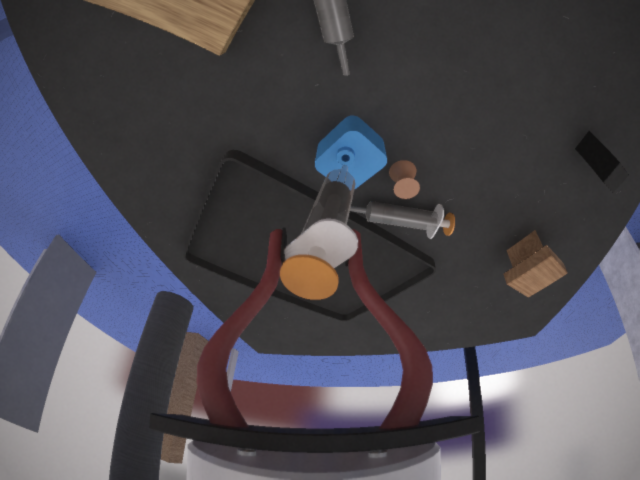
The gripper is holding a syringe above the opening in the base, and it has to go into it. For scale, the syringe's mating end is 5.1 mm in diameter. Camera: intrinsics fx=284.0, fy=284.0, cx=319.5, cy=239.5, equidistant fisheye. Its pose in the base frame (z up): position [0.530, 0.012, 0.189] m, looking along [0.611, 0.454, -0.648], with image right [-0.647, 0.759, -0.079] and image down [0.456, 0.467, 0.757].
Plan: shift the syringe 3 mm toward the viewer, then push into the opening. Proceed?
No. Tilt the syringe's rear end 7° to the right and 12° away from the viewer, pivoting on its tip. Then make that move, and guide it straight in.
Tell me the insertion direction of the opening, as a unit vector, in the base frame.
[0.00, 0.00, -1.00]
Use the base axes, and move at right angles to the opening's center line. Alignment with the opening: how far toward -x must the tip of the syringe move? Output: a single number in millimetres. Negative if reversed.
2
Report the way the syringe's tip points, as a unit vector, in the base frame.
[0.07, 0.22, -0.97]
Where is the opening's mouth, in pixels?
[345, 158]
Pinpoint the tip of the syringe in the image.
[345, 167]
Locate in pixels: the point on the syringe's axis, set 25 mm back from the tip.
[339, 184]
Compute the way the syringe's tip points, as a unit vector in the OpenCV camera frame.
[0.20, -0.60, 0.77]
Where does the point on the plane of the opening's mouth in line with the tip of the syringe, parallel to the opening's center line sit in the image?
[345, 161]
